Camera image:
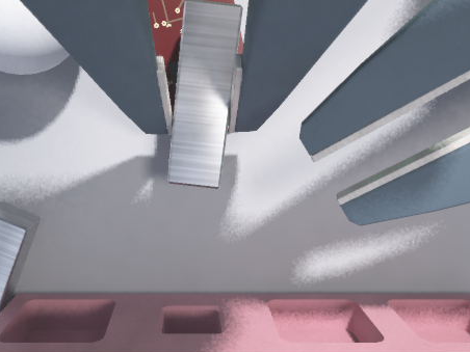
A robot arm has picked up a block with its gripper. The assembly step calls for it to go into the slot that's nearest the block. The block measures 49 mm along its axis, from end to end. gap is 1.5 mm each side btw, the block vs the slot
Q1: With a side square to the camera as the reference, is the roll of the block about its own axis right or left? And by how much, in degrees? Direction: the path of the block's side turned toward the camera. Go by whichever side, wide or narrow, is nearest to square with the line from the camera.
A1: 0°

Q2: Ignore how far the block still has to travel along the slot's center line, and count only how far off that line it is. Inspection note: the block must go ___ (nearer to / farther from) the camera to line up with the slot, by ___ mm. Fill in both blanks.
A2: Nearer to, 4.4 mm

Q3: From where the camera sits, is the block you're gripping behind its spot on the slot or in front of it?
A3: Behind
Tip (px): (193, 181)
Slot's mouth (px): (191, 319)
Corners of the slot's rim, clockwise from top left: (164, 307), (218, 307), (222, 332), (161, 332)
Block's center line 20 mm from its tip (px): (201, 115)
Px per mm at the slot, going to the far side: 1.4
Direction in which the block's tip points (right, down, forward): [-0.11, 0.95, 0.29]
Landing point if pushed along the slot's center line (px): (193, 313)
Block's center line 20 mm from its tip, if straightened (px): (194, 114)
